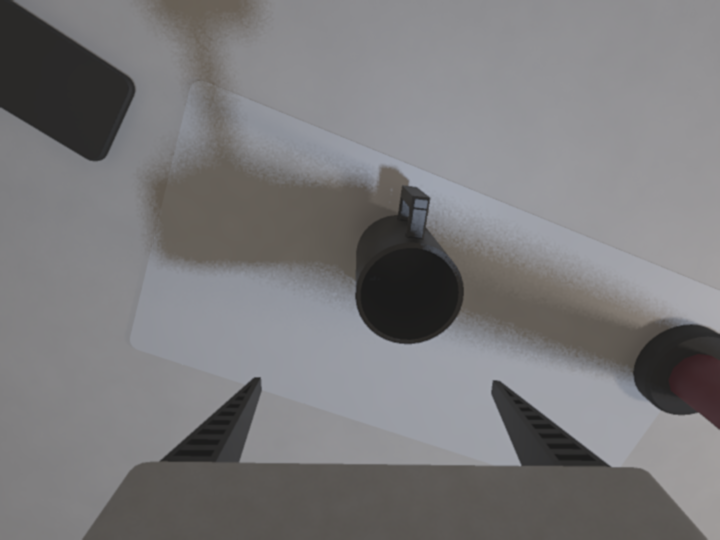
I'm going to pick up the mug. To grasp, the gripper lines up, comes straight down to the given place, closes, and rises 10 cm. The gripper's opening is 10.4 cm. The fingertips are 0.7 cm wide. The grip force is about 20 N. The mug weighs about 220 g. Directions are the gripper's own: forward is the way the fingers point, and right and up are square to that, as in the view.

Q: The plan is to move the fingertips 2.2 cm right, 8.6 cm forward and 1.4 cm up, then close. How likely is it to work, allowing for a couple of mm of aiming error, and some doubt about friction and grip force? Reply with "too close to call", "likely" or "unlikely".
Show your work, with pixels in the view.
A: Open fingertips: (325, 288) and (486, 291)
Their height above the table: 10.6 cm
Way in: clear.
Between the pads: nothing. They close 0.6 cm short of it.
Answer: unlikely

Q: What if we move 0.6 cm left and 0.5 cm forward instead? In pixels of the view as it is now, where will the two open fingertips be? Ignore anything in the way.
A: (251, 377) and (475, 380)

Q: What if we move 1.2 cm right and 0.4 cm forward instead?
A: (288, 379) and (514, 382)

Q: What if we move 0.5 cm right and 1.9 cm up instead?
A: (269, 346) and (507, 349)

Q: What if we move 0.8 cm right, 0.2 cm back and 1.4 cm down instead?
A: (280, 412) and (507, 415)
